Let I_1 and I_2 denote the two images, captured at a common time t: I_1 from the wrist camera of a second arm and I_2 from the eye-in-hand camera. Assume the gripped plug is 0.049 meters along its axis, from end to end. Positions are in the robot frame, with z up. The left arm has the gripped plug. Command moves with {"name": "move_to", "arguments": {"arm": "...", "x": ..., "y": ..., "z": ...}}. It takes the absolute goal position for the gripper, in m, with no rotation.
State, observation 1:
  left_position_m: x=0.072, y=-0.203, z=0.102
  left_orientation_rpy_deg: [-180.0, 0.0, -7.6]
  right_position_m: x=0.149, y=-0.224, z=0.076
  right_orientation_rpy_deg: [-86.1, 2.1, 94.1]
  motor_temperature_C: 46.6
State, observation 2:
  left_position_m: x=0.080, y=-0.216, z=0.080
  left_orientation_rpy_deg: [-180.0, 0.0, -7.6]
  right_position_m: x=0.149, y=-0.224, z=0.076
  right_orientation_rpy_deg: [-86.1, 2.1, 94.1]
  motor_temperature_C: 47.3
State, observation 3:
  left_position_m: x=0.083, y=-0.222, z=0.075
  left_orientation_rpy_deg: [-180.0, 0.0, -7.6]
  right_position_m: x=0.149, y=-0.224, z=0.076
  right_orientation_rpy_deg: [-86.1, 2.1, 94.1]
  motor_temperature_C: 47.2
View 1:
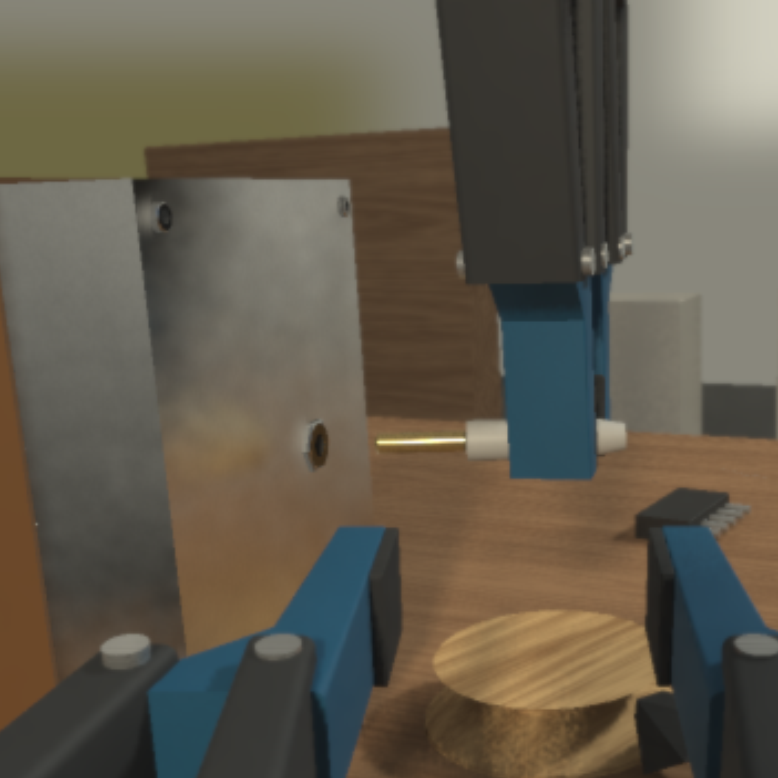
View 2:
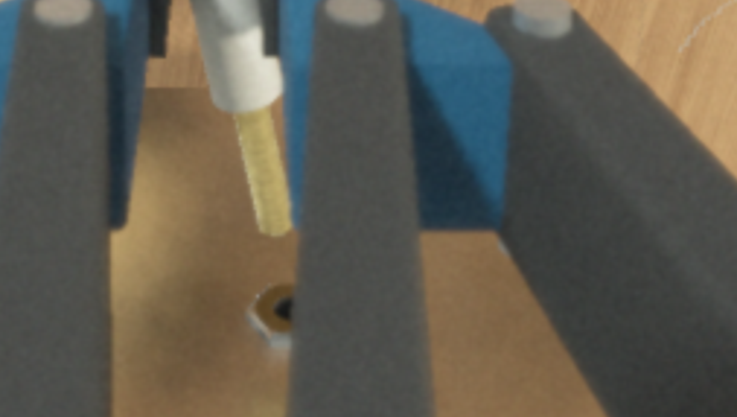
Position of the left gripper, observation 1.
x=0.072, y=-0.203, z=0.102
